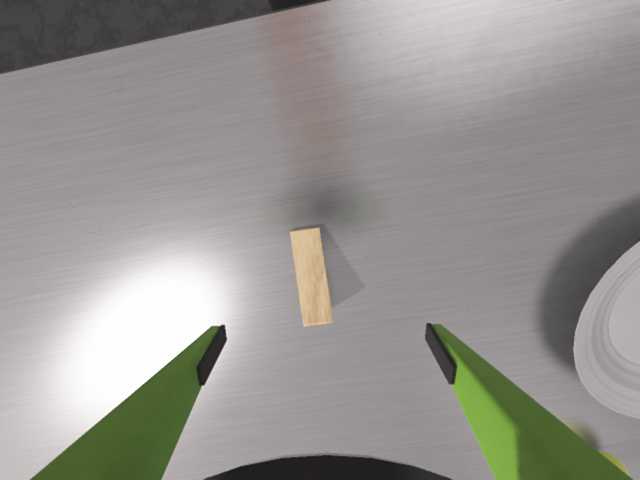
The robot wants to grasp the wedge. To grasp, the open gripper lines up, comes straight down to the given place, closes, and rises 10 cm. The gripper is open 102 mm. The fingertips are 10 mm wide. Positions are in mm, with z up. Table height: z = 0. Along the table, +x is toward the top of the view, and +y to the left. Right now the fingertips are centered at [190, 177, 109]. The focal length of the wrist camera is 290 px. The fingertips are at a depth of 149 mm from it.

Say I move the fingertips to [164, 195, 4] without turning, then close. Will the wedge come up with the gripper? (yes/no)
yes
